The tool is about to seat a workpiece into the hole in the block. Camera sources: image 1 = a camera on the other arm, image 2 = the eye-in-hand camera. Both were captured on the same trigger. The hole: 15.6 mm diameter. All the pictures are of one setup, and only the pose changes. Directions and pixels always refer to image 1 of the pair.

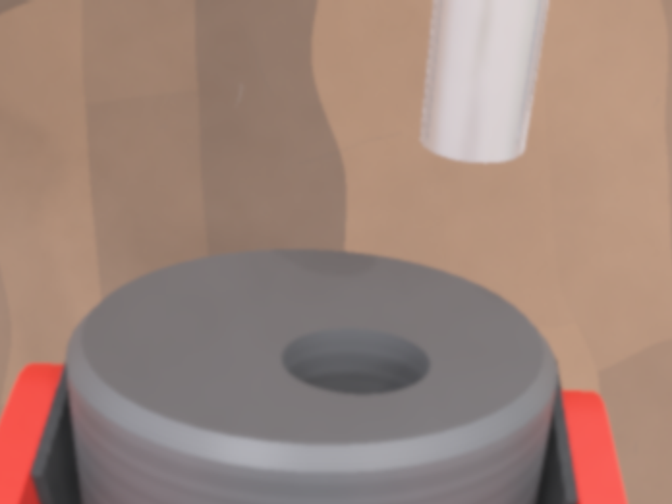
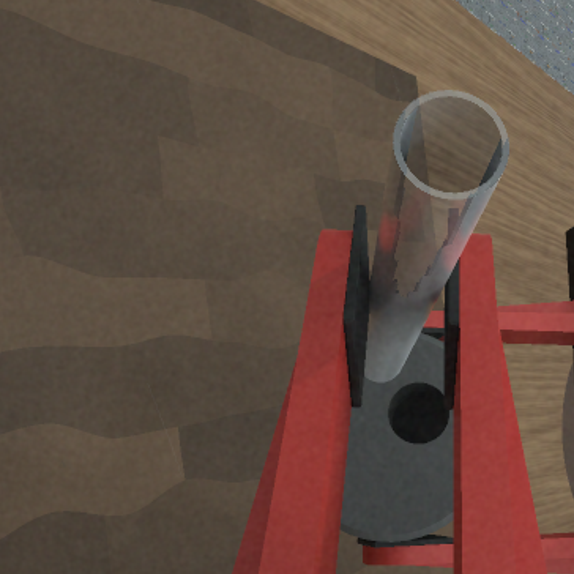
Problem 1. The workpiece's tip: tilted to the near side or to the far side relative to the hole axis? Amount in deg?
Far side, 6 deg
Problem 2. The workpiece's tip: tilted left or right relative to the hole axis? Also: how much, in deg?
Left, 1 deg
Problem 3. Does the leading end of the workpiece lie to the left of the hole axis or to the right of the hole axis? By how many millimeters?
Right, 10.0 mm
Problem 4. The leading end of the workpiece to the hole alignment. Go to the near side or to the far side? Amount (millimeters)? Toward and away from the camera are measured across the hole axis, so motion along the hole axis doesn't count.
Near side, 9.1 mm

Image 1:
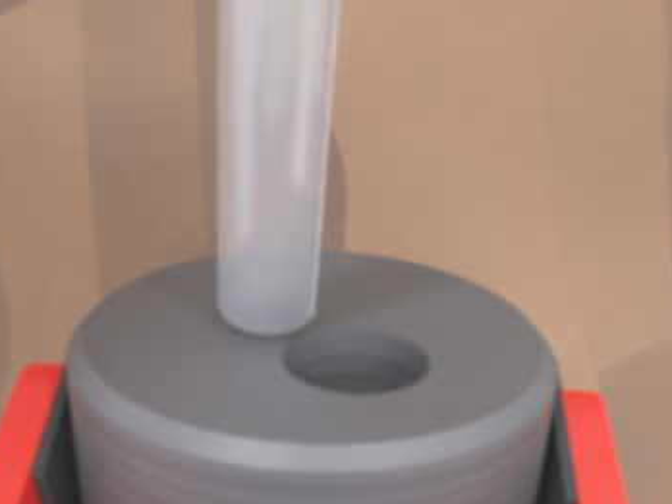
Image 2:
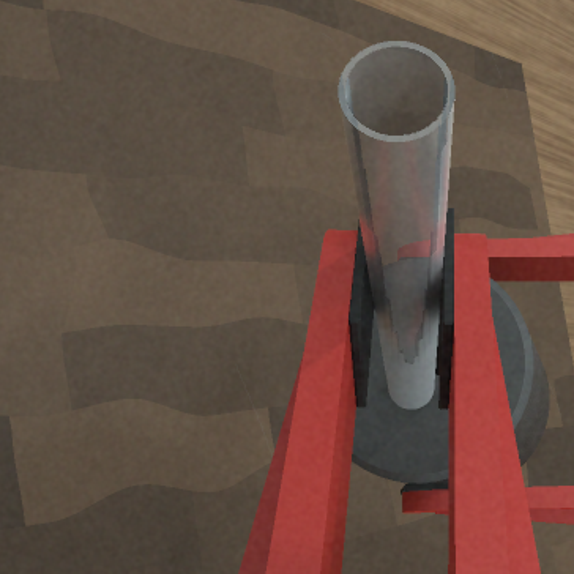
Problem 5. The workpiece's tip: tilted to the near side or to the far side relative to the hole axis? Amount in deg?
Far side, 13 deg
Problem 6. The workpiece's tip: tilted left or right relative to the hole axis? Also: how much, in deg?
Left, 2 deg
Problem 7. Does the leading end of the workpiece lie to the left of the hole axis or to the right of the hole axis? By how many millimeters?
Left, 9.7 mm
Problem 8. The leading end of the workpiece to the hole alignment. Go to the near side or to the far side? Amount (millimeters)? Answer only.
Near side, 8.7 mm
